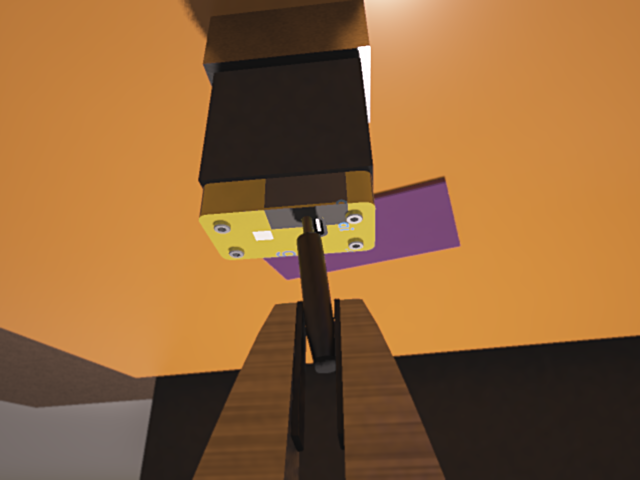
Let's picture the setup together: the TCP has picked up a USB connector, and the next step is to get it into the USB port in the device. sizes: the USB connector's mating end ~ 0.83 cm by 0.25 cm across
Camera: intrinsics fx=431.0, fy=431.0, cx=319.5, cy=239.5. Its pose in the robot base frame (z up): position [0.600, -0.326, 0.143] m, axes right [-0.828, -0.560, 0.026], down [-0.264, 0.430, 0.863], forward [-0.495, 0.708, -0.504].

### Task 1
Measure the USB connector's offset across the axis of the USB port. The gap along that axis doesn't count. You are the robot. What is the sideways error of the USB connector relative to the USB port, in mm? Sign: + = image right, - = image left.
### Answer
-3 mm

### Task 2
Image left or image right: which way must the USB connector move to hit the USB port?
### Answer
Image right

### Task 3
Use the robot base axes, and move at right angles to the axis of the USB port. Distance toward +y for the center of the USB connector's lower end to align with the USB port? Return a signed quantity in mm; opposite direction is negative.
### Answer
+2

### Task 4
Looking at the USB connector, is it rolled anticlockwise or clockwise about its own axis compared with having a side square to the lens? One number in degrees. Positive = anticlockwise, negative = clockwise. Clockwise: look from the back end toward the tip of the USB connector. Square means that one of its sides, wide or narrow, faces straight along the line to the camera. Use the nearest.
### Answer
+3.1

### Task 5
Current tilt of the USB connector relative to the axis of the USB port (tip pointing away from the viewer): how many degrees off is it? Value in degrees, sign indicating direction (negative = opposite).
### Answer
+5.5

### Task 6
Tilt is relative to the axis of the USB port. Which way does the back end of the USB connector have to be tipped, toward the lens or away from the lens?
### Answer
Away from the lens

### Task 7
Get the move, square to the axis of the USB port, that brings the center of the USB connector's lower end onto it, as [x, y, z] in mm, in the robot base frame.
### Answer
[-4.5, 1.8, 0.0]

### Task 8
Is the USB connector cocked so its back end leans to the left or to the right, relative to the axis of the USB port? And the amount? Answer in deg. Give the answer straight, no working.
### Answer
5.2° right

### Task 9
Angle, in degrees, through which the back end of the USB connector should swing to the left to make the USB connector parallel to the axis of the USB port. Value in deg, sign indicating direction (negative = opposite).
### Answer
+5.2

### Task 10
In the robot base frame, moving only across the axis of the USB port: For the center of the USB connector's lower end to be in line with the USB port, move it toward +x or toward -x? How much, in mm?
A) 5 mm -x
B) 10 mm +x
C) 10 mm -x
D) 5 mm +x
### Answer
A

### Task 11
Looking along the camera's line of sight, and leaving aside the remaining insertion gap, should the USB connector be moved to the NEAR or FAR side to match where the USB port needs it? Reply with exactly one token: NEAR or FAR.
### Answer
FAR

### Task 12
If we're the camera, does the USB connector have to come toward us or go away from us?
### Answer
away from us

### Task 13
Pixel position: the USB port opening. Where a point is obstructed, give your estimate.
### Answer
x=318, y=227

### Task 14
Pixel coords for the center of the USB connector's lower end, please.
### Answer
x=307, y=225

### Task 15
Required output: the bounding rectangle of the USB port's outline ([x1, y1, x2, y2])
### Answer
[311, 218, 324, 235]

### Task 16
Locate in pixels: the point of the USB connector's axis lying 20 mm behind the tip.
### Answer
x=316, y=292

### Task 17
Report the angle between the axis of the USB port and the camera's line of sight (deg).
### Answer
58.1

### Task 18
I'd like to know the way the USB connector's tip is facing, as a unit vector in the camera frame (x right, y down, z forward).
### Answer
[-0.12, -0.81, 0.58]

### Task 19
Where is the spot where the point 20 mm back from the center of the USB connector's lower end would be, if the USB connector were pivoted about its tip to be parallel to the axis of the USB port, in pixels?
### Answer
x=308, y=296

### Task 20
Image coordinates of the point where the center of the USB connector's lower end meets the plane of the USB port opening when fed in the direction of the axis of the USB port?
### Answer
x=307, y=219

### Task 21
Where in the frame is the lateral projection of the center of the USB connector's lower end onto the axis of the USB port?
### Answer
x=318, y=232
